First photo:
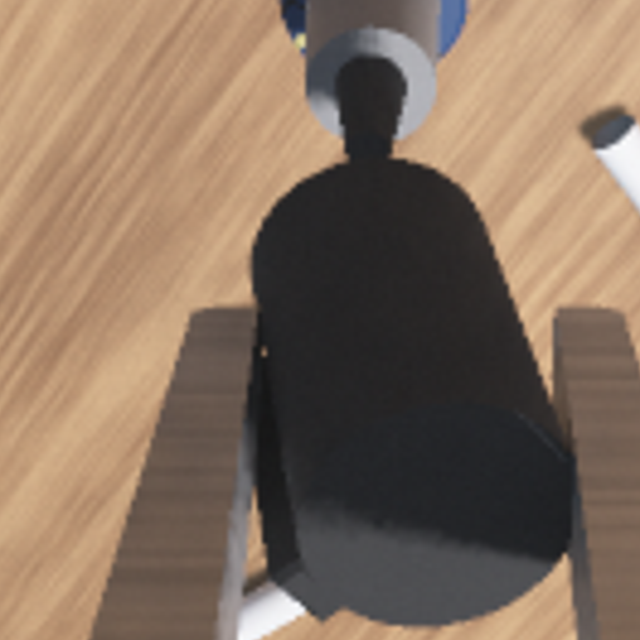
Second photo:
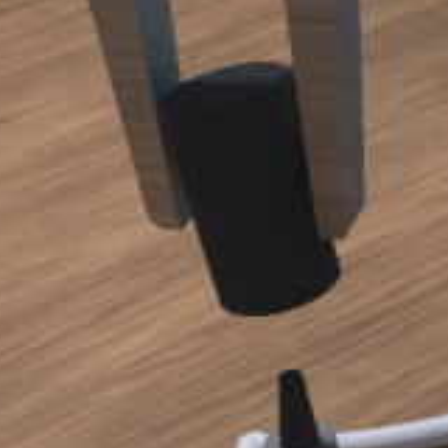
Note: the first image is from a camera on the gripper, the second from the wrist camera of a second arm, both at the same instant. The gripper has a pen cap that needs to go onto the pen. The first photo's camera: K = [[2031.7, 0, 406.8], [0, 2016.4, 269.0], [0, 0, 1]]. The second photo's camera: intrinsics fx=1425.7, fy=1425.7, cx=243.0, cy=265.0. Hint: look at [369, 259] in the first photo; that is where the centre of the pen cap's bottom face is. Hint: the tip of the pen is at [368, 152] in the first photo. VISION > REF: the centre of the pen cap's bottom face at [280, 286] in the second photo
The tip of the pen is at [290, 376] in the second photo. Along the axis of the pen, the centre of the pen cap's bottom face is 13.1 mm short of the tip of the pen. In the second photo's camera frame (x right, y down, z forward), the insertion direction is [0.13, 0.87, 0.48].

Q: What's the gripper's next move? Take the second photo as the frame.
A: Tilt the pen cap's tail end 7.7° right and 5.4° towards the camera, pivoting on its leading end. Shift the pen cap 1.5 mm towards the camera. Then slide it straight on.

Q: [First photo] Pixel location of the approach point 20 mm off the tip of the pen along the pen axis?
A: [363, 292]

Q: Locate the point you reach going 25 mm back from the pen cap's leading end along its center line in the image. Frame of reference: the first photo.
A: [431, 484]

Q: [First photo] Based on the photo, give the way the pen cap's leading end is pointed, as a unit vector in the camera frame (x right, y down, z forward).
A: [-0.16, -0.53, 0.83]

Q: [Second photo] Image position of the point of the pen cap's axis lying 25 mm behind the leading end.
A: [228, 110]

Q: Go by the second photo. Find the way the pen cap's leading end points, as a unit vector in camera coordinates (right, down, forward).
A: [0.27, 0.88, 0.39]

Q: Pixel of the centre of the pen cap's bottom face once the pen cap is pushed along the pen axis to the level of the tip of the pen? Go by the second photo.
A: [292, 369]

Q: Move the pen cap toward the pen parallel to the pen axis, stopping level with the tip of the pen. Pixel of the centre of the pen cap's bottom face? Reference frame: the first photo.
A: [372, 170]
